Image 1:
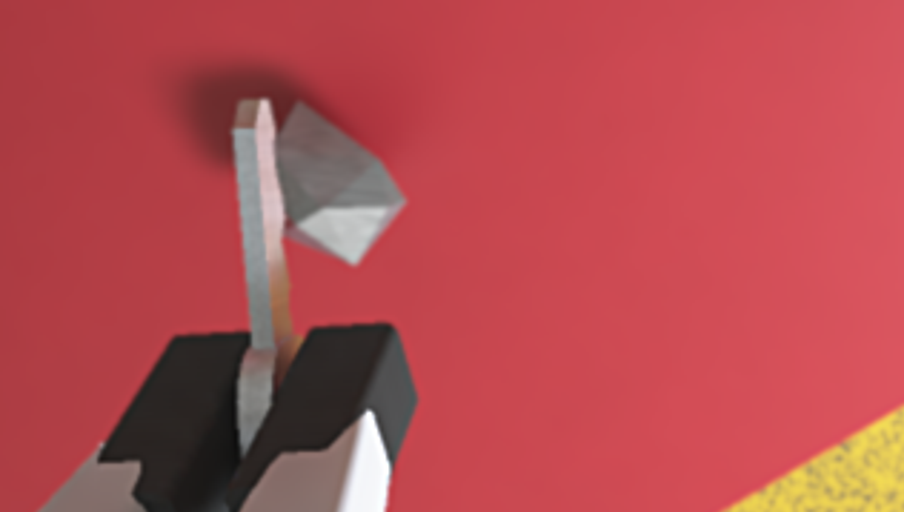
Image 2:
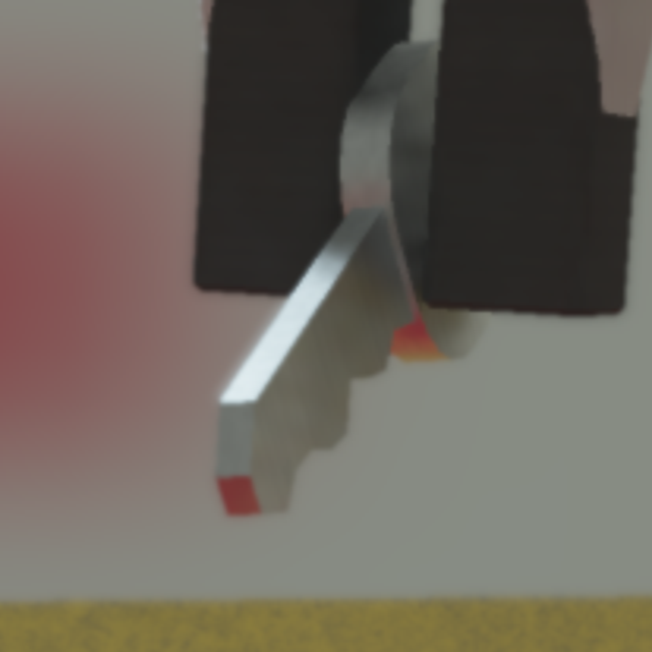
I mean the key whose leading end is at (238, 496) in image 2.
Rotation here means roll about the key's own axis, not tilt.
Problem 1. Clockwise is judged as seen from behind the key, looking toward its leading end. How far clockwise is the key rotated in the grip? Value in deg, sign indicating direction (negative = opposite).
9

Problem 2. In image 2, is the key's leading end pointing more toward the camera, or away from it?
toward
